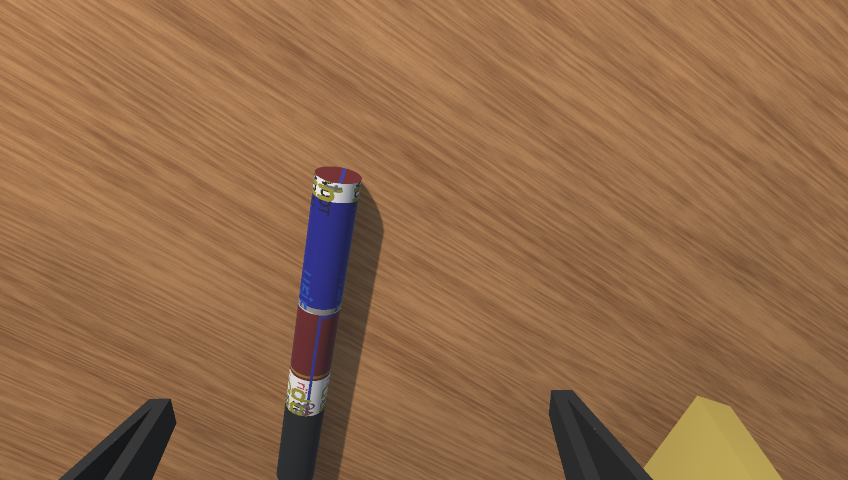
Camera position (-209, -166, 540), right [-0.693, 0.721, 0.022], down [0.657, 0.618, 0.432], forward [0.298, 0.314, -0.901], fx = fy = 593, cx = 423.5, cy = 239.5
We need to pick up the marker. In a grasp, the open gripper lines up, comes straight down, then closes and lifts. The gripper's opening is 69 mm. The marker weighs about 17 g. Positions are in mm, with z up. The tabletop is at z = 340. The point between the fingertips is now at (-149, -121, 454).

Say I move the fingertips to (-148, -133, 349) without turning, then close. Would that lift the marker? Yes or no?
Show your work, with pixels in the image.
Open fingertips: (252, 174) and (457, 171)
Their height above the table: 9 mm
Way in: clear.
The fingers overlap it by 7 mm from their tips.
They only catch its edge, so the first finger pushes it aside.
Answer: No

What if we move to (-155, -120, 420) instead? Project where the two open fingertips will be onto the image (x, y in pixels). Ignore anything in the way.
(242, 293) and (539, 288)

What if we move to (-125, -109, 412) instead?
(215, 375) and (475, 369)

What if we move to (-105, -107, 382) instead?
(214, 355) and (428, 351)

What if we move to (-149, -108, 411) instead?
(276, 320) and (546, 314)
